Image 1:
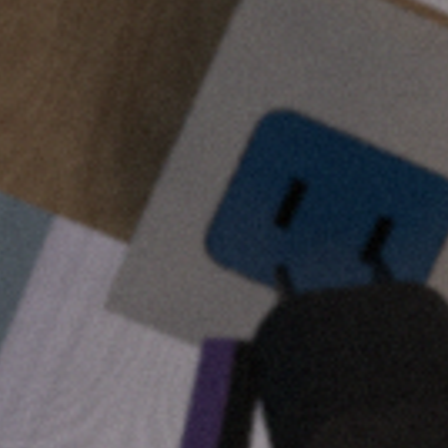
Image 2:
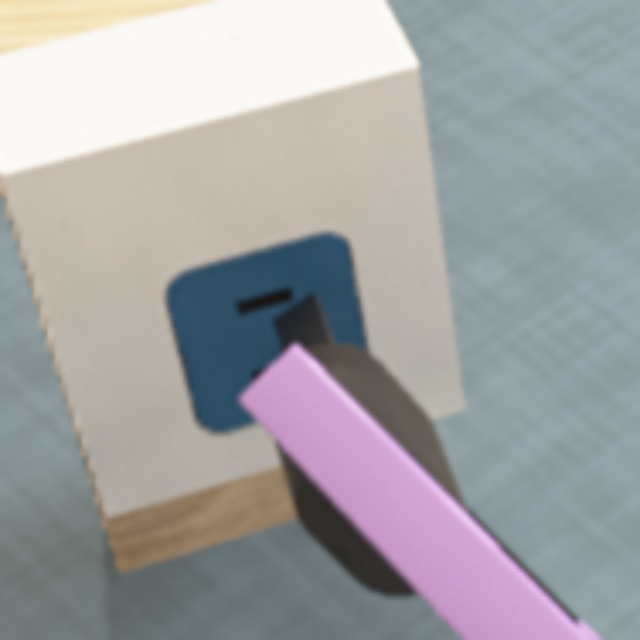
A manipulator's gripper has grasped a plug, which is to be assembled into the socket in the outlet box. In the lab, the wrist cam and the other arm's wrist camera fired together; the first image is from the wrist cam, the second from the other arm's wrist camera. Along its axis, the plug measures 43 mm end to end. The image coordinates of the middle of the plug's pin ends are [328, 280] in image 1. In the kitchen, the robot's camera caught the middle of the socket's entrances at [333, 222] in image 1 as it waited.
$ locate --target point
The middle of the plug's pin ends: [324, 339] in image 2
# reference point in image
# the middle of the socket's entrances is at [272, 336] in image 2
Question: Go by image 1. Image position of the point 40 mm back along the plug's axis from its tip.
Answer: [394, 437]
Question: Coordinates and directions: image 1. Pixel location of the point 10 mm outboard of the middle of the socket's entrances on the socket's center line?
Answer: [332, 251]
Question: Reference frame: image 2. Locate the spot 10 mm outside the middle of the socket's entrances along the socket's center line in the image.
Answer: [293, 387]
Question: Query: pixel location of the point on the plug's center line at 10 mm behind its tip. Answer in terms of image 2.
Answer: [338, 381]
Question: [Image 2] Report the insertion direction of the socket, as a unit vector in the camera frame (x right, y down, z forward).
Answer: [-0.40, -0.68, 0.62]
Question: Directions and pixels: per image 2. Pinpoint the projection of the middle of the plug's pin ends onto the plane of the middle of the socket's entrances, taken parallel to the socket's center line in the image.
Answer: [312, 313]
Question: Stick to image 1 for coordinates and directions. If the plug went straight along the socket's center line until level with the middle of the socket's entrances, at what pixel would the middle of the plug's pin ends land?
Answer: [329, 264]
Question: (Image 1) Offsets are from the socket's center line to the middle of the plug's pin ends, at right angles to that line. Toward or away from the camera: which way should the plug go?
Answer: Toward the camera
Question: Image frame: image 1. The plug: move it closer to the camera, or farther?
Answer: Closer
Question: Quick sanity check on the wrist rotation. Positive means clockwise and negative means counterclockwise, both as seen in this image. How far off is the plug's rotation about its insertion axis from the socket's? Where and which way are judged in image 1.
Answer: -25.2°
